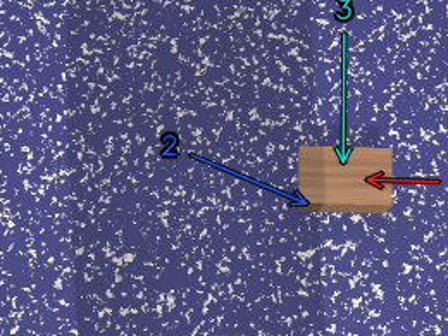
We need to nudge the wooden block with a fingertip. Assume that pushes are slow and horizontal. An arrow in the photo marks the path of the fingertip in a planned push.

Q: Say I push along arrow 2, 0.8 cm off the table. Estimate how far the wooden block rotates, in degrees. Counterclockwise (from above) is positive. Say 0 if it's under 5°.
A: 18
